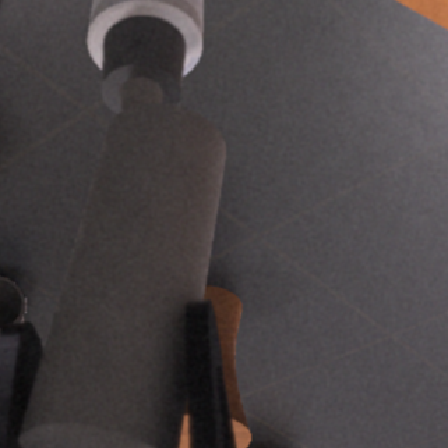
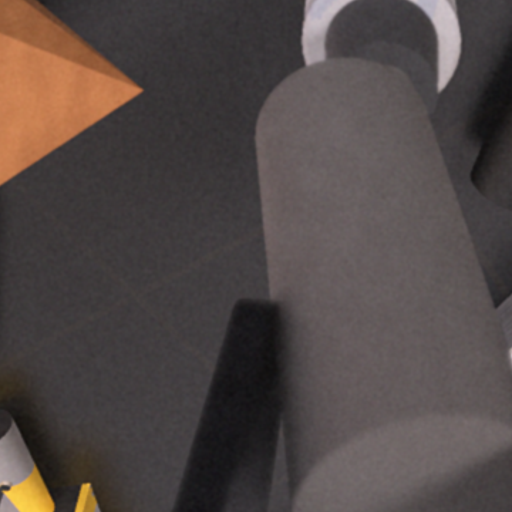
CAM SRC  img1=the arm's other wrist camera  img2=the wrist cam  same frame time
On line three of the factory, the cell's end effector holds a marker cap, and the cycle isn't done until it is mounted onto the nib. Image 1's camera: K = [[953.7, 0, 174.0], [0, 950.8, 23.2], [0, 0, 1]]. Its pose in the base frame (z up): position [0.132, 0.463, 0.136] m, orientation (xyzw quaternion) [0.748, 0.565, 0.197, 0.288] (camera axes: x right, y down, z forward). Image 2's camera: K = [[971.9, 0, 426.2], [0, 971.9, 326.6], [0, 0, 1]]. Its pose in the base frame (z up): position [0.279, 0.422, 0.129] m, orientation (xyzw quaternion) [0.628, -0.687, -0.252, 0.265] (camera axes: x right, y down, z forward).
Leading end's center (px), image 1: (166, 143)
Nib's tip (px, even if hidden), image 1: (138, 127)
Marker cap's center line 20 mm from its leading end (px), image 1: (140, 262)
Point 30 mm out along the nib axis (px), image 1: (123, 309)
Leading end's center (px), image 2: (343, 135)
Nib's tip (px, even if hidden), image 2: (384, 127)
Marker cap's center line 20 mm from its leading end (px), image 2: (370, 261)
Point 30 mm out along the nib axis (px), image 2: (389, 326)
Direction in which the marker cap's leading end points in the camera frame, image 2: [-0.18, -0.67, 0.72]
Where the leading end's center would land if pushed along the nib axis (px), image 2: (343, 120)
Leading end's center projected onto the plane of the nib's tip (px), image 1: (167, 127)
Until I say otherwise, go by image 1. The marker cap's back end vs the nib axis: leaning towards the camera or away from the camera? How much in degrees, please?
2° away
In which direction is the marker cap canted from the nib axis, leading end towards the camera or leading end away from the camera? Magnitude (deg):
2° towards
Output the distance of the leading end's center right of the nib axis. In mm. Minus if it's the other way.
4
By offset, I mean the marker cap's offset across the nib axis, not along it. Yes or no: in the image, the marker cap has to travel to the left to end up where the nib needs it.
Yes
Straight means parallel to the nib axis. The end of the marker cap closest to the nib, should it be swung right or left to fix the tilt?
It should be swung left.
